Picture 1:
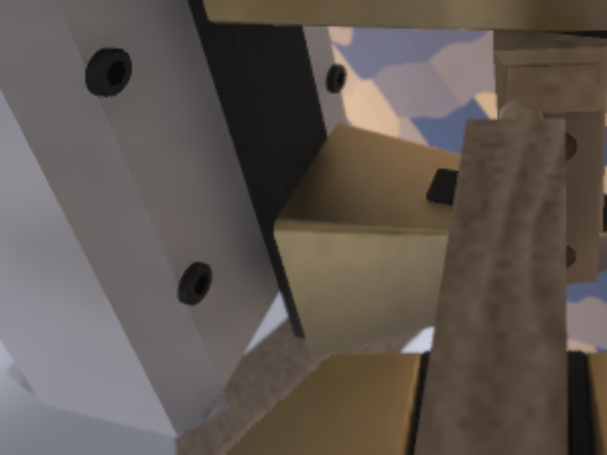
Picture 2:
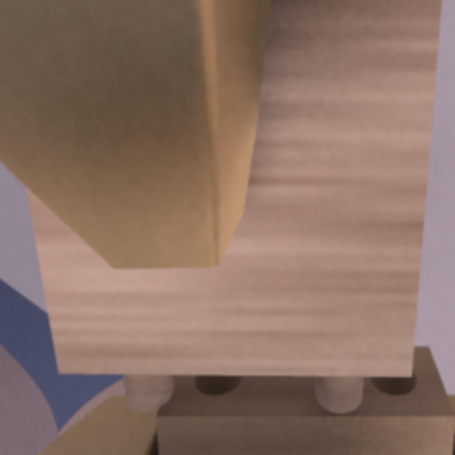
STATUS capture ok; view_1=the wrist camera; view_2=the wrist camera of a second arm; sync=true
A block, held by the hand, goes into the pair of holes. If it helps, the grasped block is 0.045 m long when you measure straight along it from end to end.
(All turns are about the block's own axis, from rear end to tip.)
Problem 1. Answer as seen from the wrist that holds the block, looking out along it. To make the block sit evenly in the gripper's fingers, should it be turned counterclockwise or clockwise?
Clockwise
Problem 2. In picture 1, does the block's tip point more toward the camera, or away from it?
Away
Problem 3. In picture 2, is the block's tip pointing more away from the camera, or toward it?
Away
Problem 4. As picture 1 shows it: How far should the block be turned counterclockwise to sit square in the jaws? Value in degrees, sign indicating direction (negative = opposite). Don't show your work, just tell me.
-3
